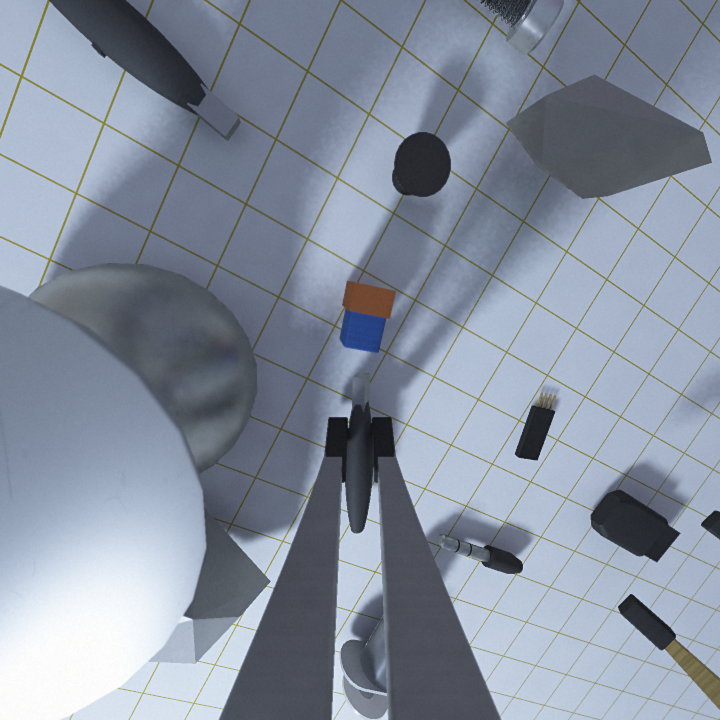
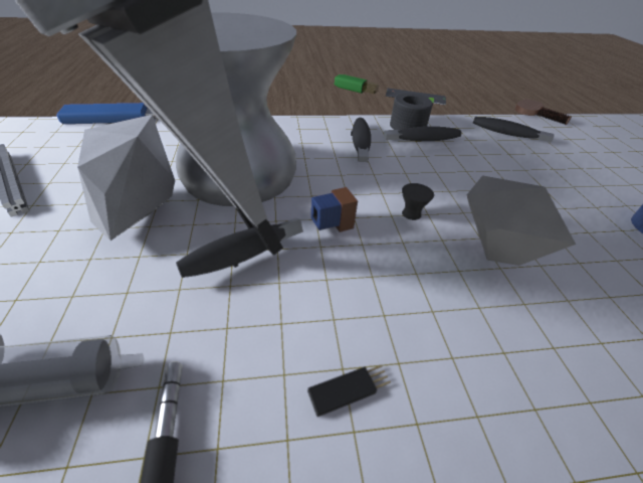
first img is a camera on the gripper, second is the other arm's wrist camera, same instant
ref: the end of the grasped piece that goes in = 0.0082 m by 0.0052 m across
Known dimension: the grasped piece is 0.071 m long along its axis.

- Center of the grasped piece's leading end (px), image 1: [361, 374]
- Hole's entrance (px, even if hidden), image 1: [358, 346]
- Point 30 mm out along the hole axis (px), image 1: [343, 416]
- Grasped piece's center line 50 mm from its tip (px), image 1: [358, 484]
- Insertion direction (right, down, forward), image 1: [0.20, -0.96, -0.20]
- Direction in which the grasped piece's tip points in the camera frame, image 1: [0.02, -0.98, -0.21]
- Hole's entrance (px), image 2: [315, 214]
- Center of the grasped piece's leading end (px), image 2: [299, 224]
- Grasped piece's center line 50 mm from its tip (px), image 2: [219, 254]
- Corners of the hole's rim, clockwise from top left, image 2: [313, 205], [317, 211], [317, 223], [313, 216]
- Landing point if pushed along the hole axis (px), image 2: [317, 220]
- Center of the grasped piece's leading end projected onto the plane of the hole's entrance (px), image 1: [367, 347]
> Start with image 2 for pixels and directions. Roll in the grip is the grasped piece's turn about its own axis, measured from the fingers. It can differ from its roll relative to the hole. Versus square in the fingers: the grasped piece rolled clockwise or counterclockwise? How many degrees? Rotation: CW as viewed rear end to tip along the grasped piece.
Counterclockwise, 16 degrees
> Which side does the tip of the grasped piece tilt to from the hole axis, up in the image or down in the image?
Up
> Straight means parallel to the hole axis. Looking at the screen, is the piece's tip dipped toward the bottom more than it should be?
No
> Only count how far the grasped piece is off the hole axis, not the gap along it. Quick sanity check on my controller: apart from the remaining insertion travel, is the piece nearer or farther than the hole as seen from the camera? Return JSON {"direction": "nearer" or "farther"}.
{"direction": "nearer"}
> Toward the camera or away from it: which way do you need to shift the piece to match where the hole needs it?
Away
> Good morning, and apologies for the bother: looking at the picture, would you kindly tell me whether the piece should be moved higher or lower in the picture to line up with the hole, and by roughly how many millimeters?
Higher, by 4.0 mm
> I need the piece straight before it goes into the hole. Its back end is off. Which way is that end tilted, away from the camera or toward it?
Toward the camera.
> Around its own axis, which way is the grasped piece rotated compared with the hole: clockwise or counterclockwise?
Counterclockwise
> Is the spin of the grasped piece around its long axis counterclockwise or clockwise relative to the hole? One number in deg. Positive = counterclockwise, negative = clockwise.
26
